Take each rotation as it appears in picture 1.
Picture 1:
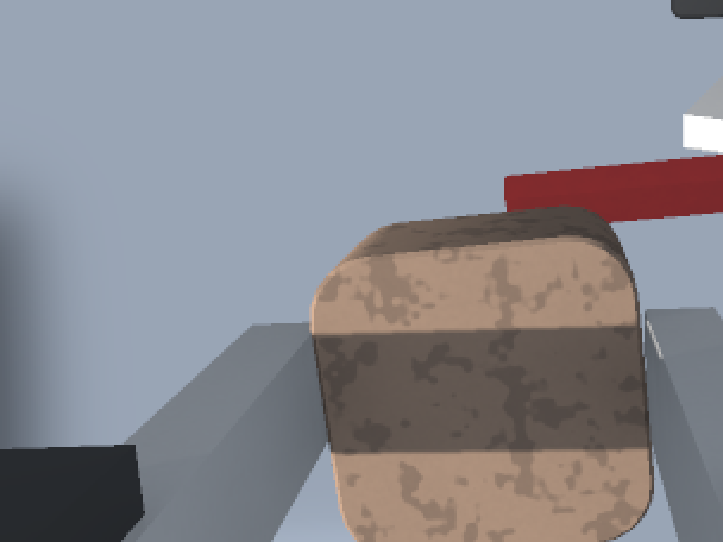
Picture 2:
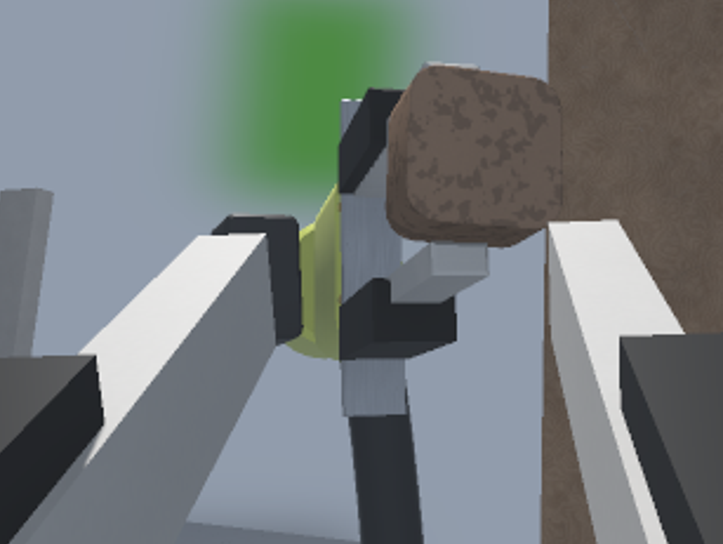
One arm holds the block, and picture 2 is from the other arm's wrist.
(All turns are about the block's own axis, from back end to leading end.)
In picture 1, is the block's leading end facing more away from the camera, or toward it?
away
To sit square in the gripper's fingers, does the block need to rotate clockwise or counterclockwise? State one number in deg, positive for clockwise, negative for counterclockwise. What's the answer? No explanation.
3.6
